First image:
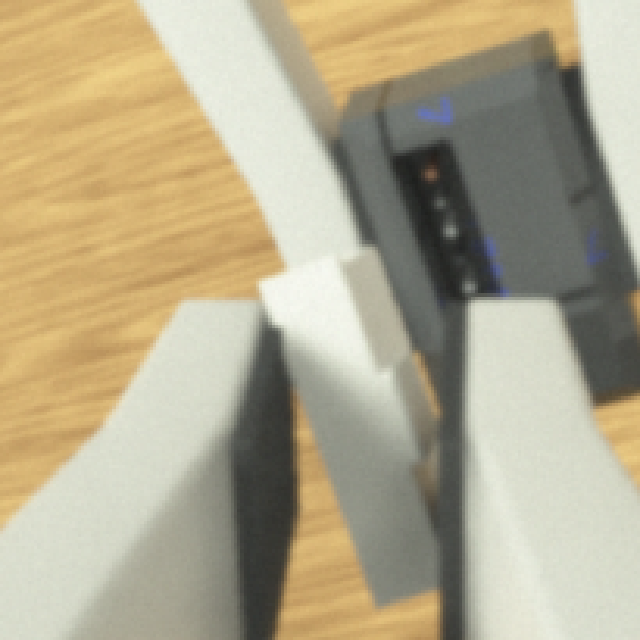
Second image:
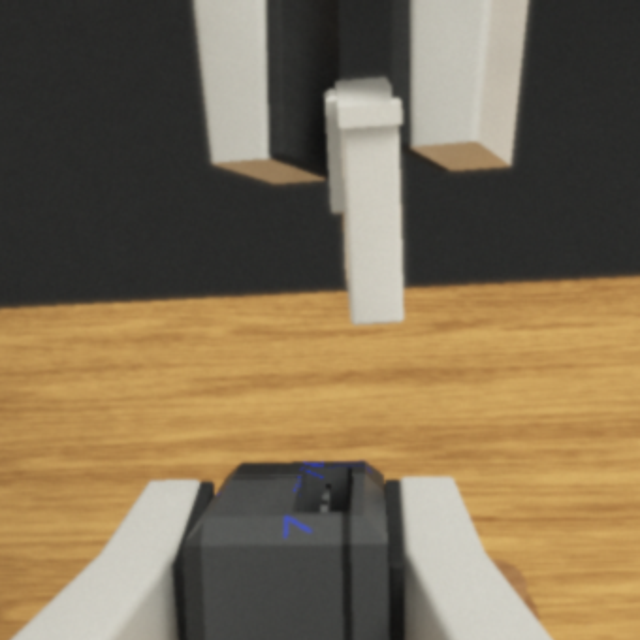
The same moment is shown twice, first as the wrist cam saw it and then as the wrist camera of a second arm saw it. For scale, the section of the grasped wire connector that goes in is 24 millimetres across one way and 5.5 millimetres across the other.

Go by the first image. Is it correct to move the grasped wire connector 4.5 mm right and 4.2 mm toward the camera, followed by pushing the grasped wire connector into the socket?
No. Tilt the grasped wire connector's tail end 5° right and 13° away from the camera, pivoting on its leading end. Turn it 2° clockwise, as seen from its tail end. Then make that move, and push it straight in.

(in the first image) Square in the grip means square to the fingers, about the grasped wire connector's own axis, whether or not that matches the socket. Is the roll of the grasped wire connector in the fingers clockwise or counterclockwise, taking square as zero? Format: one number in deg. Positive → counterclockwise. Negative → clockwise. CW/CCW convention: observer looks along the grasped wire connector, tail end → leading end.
19
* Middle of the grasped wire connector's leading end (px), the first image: (392, 388)
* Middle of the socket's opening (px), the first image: (459, 265)
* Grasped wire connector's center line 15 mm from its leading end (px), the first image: (368, 418)
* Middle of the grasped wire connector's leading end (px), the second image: (372, 293)
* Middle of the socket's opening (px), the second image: (324, 487)
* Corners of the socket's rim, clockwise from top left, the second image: (304, 467), (352, 467), (349, 512), (291, 512)
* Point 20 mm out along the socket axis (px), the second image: (320, 315)
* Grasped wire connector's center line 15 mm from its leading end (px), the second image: (367, 159)
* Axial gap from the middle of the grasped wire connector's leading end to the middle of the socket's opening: 22.3 mm
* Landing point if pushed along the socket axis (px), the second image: (375, 483)
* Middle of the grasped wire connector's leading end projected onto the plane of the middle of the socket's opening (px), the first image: (407, 299)
